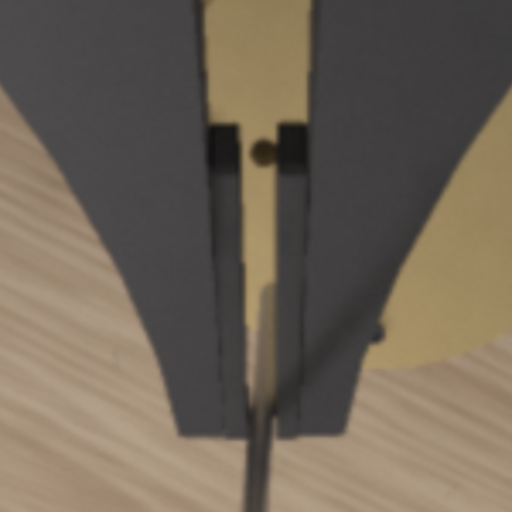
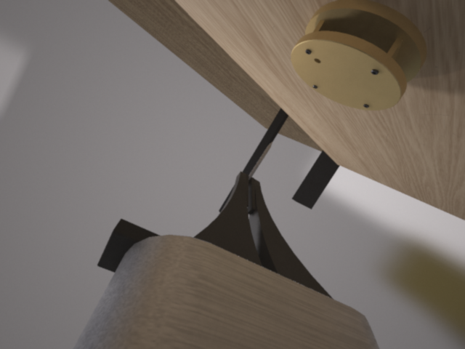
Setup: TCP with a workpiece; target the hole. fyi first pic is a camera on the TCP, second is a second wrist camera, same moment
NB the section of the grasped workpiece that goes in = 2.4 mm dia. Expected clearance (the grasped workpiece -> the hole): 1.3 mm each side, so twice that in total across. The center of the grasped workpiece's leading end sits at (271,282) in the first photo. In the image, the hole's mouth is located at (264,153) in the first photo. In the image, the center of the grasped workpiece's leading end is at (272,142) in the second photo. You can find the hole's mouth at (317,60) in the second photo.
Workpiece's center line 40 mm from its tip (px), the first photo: (258,465)
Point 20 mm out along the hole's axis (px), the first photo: (263,195)
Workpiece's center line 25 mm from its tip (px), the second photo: (252,172)
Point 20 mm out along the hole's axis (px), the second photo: (301,87)
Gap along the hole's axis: 62.0 mm
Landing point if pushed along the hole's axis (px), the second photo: (322,60)
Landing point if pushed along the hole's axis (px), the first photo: (271,126)
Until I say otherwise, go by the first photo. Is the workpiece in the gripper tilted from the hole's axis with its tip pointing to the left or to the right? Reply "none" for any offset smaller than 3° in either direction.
none
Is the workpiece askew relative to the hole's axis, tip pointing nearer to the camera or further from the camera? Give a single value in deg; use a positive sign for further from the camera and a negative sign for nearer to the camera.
1
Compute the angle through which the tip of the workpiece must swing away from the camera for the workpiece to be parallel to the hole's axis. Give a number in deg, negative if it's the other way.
-1
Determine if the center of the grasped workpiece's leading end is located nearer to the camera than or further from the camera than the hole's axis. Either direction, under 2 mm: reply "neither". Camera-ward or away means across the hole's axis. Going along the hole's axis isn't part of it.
Nearer
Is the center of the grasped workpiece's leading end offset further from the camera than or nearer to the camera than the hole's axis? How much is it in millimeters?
Nearer, 4.5 mm
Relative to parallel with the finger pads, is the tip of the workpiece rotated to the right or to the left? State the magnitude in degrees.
Right, 2°
